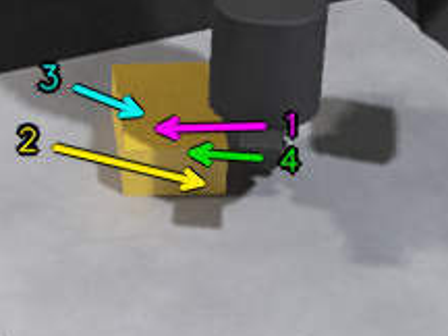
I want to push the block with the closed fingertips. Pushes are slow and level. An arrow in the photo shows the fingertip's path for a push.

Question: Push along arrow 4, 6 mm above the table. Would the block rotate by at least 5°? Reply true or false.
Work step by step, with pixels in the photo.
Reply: The push goes from [259, 157] to [192, 153].
In the photo, it goes mostly left.
The center of mass is at [167, 127]. Projected to the push's height, it's at [166, 138].
The push's line passes below the center of mass.
Pushing left, below the center of mass, turns it clockwise.
Answer: true
